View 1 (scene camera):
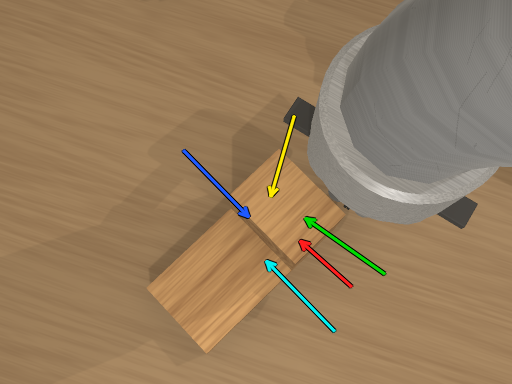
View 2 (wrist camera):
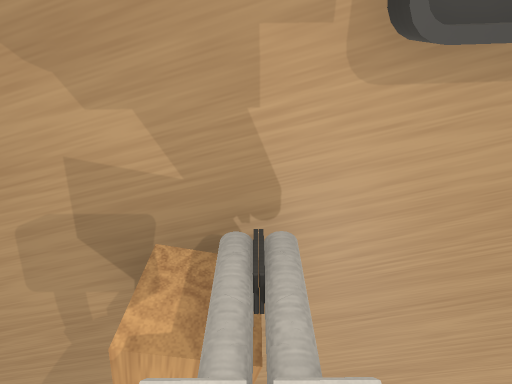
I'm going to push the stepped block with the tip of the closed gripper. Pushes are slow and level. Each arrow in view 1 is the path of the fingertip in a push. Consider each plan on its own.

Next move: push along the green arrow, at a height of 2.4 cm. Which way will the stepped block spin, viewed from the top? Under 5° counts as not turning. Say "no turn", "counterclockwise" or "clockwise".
counterclockwise

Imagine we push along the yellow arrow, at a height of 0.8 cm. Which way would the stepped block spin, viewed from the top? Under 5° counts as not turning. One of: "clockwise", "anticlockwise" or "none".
none

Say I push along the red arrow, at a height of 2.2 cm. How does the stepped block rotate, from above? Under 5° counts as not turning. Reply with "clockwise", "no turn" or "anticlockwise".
anticlockwise
